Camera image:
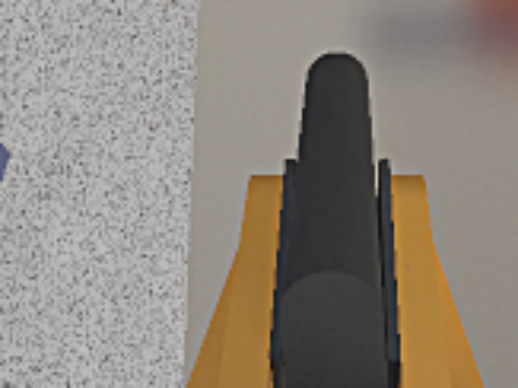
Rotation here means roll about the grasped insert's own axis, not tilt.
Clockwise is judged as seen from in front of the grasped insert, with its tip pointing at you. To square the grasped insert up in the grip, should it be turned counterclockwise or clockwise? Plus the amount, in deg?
5 degrees counterclockwise
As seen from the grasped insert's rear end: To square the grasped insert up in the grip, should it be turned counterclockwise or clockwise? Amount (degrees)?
5 degrees clockwise
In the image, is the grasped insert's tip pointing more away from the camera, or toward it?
Away
